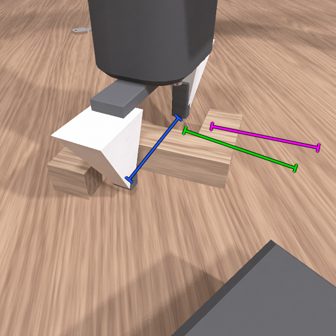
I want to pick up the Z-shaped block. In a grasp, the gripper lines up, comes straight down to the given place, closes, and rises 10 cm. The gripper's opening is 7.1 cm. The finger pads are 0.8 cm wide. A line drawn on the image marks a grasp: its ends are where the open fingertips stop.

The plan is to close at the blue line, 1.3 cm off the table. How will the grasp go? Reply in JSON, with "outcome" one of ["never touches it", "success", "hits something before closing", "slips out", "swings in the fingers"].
{"outcome": "success"}
